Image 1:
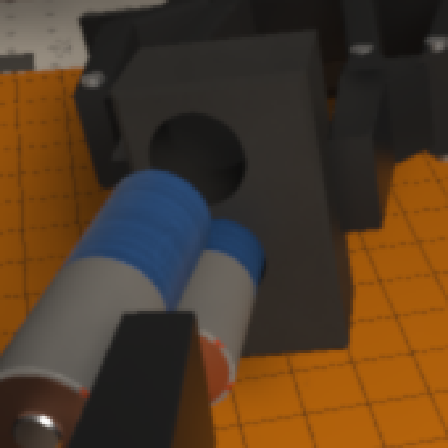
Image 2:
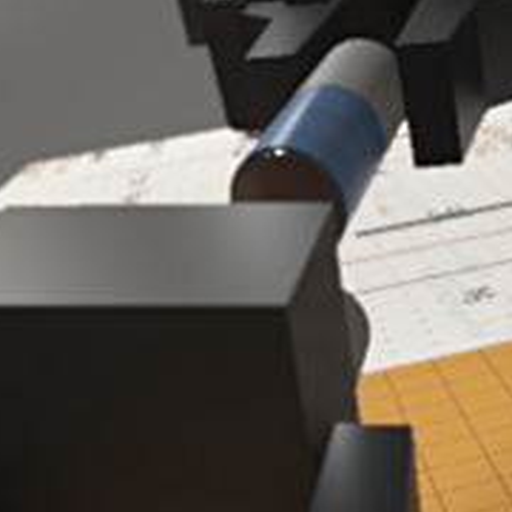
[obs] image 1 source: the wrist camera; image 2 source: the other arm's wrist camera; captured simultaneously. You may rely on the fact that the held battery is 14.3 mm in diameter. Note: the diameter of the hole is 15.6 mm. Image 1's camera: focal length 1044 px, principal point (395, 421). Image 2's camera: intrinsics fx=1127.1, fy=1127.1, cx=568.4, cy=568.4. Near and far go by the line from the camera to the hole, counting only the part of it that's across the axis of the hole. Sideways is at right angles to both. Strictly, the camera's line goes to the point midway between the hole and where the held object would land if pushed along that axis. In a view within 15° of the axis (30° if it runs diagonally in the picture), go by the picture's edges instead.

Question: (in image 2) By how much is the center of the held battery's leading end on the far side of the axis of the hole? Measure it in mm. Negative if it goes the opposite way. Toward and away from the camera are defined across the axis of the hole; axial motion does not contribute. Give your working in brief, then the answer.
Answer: Image 2: tip at (287, 207), hole at (237, 316)
Image 1: tip at (160, 217), hole at (197, 160)
Let g be the gap along the axis, d the offset away from image 2's camera, and s the offset to the right in image 2
s ≈ -0.6 mm
In image 2 it looks 14.2 mm out along the axis: 0.49 g - 0.87 d = 14.2
In image 1 it looks 9.3 mm out along the axis: 0.41 g + 0.34 d + 0.85 s = 9.3
Solving: g = 25.5 mm, d = -1.9 mm
=> -1.9
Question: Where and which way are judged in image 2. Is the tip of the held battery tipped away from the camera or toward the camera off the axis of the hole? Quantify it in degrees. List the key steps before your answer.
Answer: Tip at (287, 207)
50 mm back along its center line: (366, 89)
If it were straight, that would be at (350, 90)
The difference has a component of 9.7 px toward the camera
At about 6.4 px/mm, that's 9.7 / 6.4 = 1.5 mm
Its rear end leans asin(1.5 / 50) = 2° that way, so its tip points away from the camera
=> Away, 2°
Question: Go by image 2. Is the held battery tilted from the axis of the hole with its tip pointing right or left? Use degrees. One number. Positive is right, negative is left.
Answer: -2
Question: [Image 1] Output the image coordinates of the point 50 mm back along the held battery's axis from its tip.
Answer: (40, 429)
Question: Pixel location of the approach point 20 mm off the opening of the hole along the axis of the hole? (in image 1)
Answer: (174, 213)
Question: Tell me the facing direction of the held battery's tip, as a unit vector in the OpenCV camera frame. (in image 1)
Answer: [0.06, -0.58, 0.81]
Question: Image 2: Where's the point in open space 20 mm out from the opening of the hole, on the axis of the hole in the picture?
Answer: (276, 240)
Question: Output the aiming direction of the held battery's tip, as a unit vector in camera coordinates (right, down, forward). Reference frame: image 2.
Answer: [-0.04, 0.62, -0.79]
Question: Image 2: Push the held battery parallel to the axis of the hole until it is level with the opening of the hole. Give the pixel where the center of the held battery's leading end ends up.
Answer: (238, 299)
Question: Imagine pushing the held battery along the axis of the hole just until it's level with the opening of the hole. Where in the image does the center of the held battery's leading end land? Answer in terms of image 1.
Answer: (192, 149)
